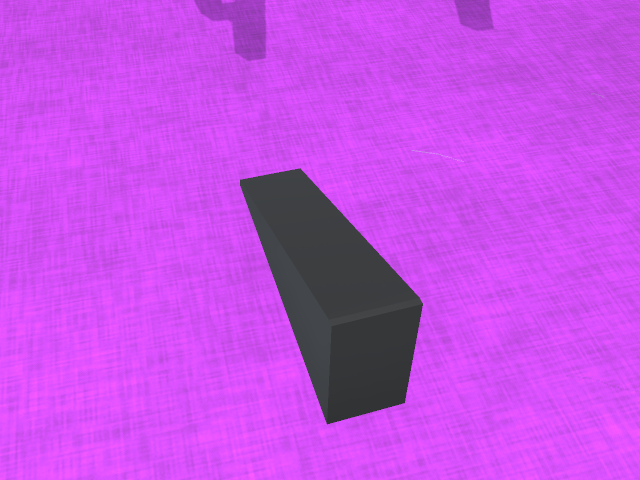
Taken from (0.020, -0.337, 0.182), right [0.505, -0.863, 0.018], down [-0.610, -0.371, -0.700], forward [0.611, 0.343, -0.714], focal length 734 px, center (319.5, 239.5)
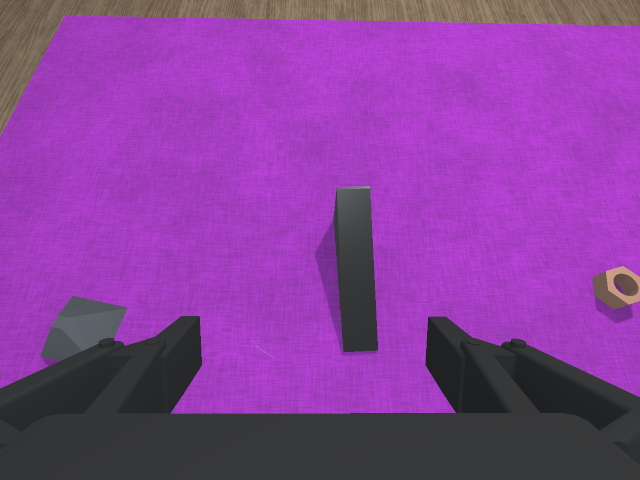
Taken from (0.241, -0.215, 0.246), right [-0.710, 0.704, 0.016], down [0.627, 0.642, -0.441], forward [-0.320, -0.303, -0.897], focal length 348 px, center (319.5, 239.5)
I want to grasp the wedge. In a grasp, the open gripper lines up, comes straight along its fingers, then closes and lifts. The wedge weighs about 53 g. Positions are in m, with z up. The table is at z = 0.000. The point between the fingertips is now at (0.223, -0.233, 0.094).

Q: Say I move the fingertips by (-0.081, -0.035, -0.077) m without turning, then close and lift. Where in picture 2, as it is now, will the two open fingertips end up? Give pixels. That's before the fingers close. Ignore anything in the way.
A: (294, 245) and (425, 246)

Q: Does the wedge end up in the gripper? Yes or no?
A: Yes

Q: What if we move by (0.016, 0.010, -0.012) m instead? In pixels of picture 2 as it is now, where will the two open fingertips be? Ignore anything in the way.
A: (191, 390) and (413, 390)

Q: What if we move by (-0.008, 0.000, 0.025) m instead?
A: (198, 313) and (459, 314)
